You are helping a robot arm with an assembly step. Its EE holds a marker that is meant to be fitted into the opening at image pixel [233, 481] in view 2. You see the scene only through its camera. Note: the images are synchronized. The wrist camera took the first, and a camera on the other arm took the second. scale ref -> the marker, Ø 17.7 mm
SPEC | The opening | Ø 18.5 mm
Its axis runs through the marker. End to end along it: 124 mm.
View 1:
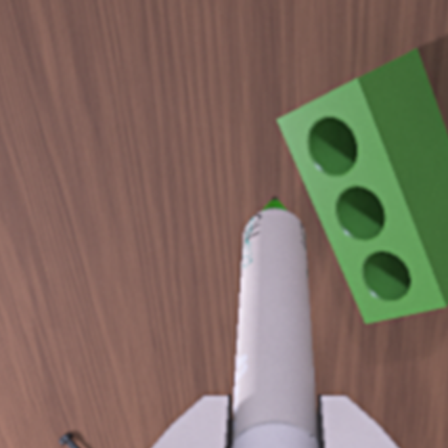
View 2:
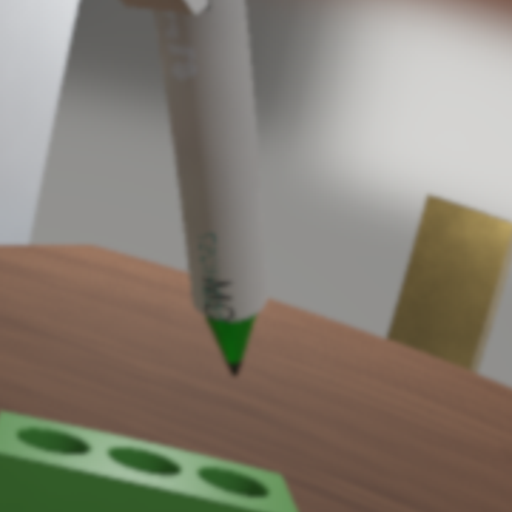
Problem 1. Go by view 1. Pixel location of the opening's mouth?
(332, 147)
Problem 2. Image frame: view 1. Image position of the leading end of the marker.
(274, 198)
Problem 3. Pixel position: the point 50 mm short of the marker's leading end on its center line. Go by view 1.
(274, 285)
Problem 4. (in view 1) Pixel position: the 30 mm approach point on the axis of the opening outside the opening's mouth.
(280, 178)
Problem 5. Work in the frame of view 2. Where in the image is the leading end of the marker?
(234, 374)
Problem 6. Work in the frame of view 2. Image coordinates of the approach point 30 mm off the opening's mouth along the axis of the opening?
(265, 369)
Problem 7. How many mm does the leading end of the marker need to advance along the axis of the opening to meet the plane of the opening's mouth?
25.1 mm
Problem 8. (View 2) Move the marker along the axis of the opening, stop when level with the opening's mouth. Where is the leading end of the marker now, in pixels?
(210, 464)
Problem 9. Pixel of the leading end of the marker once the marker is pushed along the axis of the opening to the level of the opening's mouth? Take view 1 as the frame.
(317, 172)
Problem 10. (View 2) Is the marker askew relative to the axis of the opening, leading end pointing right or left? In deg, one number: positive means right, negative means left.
13
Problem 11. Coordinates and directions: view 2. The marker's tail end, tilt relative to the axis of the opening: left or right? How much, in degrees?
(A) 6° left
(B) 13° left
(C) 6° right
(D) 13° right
B
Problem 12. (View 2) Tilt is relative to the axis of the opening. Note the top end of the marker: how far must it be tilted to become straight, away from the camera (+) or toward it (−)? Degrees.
32°
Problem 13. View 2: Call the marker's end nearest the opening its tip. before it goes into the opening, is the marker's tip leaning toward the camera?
no
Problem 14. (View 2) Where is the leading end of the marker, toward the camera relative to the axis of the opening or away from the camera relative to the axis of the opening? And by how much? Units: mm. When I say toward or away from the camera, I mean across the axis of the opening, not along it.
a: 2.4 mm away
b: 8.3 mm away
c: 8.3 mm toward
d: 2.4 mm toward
b
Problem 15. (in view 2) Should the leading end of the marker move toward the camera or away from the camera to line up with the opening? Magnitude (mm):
Toward, 8.3 mm
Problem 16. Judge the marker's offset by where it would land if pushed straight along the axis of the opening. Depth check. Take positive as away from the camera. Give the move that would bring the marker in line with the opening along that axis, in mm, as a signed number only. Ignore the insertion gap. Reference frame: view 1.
-10.0
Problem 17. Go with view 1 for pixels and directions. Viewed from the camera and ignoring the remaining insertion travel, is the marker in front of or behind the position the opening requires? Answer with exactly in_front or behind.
behind
